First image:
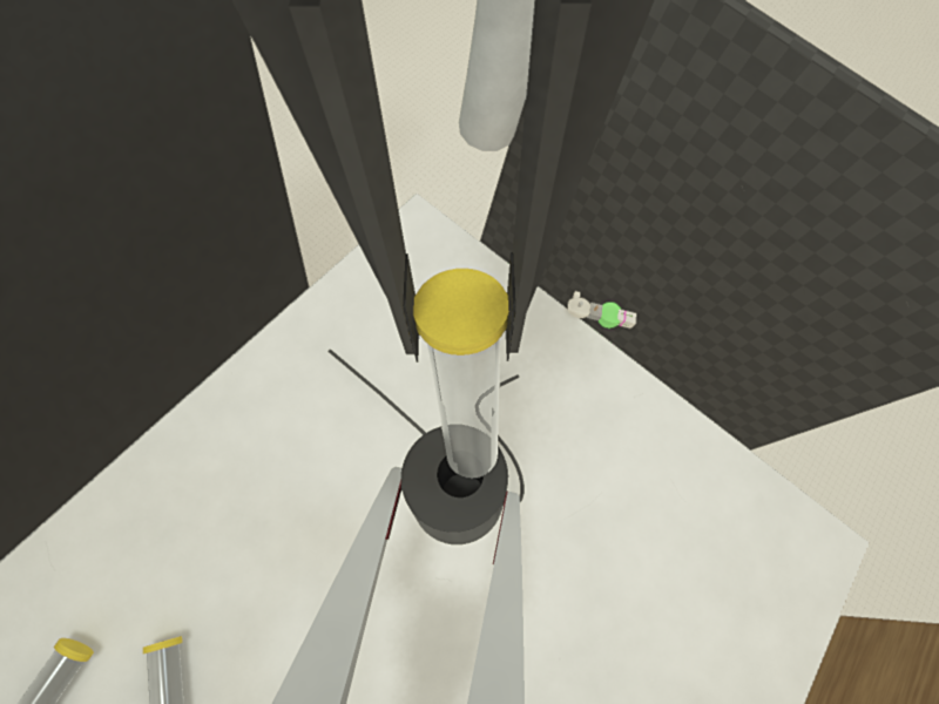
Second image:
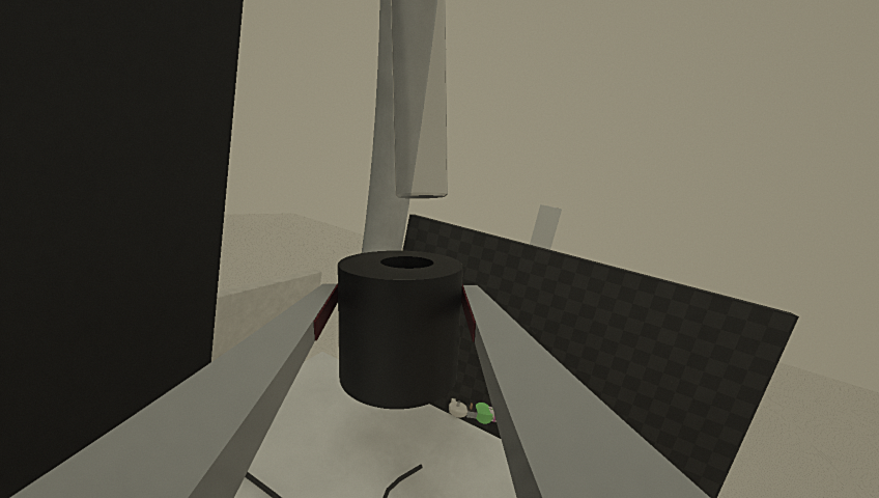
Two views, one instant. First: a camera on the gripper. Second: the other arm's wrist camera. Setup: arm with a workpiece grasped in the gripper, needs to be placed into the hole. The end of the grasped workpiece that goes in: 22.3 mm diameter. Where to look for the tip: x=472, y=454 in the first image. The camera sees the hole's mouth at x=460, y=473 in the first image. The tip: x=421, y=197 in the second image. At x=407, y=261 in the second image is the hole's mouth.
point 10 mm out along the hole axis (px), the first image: x=459, y=469
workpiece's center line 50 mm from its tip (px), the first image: x=468, y=403
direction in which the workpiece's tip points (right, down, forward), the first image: [0.02, 0.54, 0.84]
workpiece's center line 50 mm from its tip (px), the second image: x=419, y=76
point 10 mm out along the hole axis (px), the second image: x=407, y=239
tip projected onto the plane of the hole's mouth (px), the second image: x=419, y=260
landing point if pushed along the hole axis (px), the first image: x=472, y=469
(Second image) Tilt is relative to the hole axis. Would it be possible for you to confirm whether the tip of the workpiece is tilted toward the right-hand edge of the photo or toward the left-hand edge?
It is tilted toward the right-hand edge.
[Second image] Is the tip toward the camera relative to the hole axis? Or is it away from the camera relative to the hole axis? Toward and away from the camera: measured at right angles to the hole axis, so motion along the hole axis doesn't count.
away
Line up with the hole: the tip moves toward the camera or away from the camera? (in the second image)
toward
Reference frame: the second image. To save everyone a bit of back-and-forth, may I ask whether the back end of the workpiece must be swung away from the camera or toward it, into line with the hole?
Toward
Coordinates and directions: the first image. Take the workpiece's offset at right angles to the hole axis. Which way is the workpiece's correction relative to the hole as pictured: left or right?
Left
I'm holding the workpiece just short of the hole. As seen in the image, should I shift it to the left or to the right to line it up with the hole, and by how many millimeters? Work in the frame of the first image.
To the left, 6.0 mm
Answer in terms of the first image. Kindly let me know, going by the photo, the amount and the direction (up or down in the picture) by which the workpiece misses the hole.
Up, 2.3 mm
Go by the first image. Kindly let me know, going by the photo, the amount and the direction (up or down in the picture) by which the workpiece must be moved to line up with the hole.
Down, 2.3 mm
